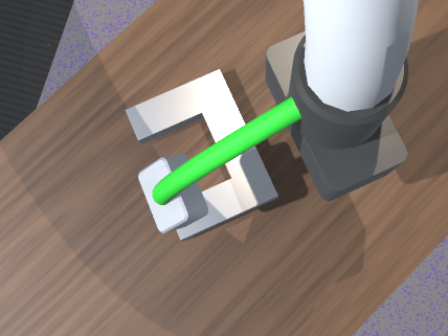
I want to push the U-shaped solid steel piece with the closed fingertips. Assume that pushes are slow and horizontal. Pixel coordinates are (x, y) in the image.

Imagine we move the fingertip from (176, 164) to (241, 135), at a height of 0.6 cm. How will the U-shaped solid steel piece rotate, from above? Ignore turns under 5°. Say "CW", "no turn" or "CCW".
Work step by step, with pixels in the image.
In the image, it goes mostly right.
The center of mass is at (209, 150).
The push's line passes through the center of mass.
Pushing right, through the center of mass, slides it with almost no turn.
Answer: no turn
